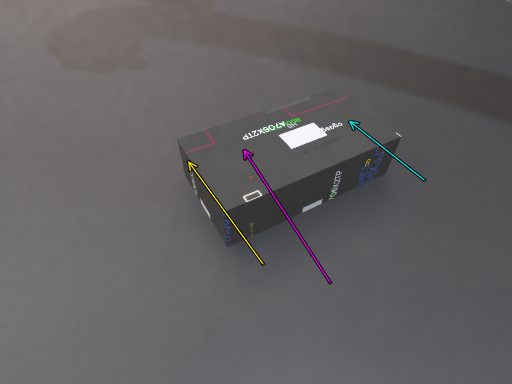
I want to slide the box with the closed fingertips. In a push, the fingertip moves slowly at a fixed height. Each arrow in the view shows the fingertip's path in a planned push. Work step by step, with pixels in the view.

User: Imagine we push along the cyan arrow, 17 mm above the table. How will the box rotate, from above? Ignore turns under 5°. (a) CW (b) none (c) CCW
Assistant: Center of mass: [287, 157]
Path: [424, 180] to [349, 121]
Looking along the push, its line passes 50 mm right of the center of mass.
Pushing on the right turns it counterclockwise.
Answer: c
